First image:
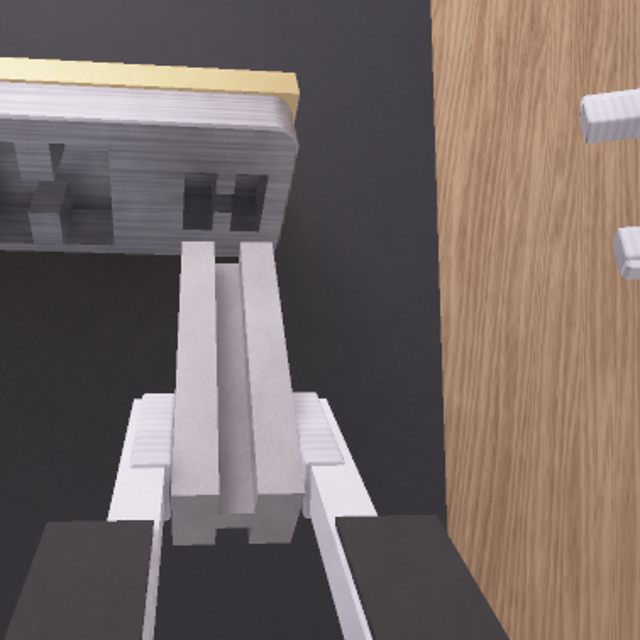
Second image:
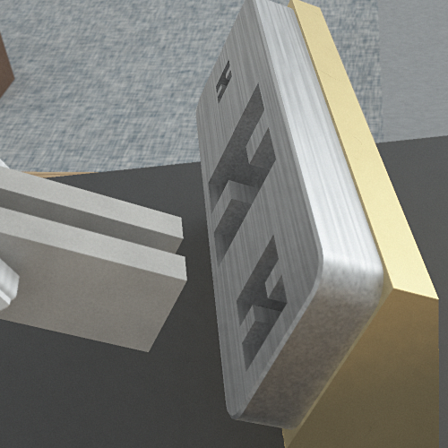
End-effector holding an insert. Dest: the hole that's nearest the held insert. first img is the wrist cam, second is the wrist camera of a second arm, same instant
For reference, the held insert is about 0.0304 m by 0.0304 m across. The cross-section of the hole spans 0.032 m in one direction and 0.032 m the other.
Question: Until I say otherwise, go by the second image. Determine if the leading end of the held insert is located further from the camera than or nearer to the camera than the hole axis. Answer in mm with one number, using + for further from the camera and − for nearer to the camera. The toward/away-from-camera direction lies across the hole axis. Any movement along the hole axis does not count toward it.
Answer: 1
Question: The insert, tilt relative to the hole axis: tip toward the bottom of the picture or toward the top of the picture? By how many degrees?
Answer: Down, 1°
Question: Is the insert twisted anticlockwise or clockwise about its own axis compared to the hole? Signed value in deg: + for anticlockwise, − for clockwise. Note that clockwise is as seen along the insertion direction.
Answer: 2
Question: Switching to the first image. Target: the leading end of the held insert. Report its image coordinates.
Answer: (225, 271)
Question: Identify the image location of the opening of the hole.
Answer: (223, 203)
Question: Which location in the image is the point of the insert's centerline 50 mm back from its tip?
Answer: (230, 412)
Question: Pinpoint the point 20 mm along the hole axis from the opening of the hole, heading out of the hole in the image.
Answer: (225, 241)
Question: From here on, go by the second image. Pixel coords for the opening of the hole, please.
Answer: (260, 301)
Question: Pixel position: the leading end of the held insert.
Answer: (165, 283)
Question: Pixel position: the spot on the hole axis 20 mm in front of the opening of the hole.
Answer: (203, 288)
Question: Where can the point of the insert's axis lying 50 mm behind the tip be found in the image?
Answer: (8, 243)
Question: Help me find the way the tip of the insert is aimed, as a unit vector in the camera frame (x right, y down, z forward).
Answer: [0.89, 0.31, 0.34]
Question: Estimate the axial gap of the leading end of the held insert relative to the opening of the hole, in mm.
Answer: 32 mm
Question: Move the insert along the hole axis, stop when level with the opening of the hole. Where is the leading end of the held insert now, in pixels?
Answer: (257, 304)
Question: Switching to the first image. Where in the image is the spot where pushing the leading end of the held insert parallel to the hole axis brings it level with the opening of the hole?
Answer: (223, 206)
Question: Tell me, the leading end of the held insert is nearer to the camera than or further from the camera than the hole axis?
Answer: Further
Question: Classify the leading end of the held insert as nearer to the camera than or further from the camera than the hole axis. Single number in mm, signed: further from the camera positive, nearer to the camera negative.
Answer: 2
